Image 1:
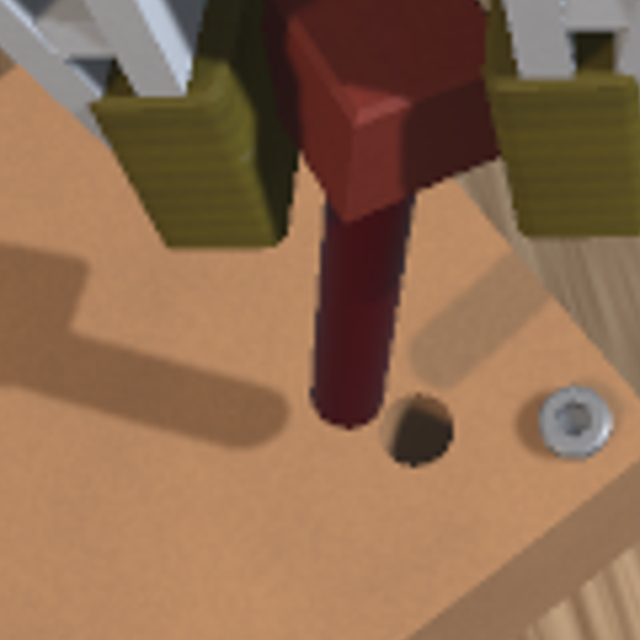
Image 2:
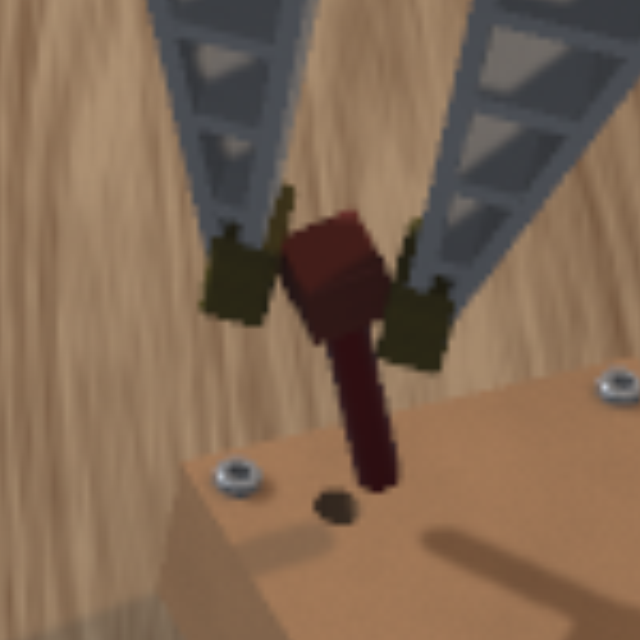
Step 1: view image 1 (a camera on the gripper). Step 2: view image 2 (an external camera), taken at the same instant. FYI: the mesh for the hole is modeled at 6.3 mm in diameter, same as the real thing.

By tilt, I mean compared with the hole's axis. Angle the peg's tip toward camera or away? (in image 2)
toward

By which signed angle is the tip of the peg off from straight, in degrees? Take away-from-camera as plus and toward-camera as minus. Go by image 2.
+9°

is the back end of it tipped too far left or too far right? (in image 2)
left

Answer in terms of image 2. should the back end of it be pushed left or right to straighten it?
right

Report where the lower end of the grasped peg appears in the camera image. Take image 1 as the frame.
(347, 395)

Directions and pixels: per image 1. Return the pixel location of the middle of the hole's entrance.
(416, 430)

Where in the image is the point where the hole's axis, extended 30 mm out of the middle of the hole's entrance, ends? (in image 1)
(331, 286)

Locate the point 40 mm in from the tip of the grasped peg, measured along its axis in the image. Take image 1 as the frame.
(388, 58)

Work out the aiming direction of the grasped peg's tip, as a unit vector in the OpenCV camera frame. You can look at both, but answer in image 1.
[-0.22, 0.61, 0.76]

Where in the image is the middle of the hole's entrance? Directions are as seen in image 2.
(338, 507)

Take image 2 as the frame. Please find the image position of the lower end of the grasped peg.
(378, 474)

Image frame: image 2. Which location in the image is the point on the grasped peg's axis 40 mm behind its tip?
(332, 269)

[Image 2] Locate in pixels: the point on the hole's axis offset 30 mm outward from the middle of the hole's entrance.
(375, 338)

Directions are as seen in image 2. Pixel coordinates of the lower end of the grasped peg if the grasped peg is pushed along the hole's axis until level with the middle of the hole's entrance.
(368, 517)

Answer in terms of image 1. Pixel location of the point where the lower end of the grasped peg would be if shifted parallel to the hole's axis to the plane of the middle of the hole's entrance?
(368, 426)

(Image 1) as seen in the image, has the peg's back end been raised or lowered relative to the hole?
it's been raised.

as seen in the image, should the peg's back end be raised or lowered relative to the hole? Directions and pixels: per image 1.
it should be lowered.
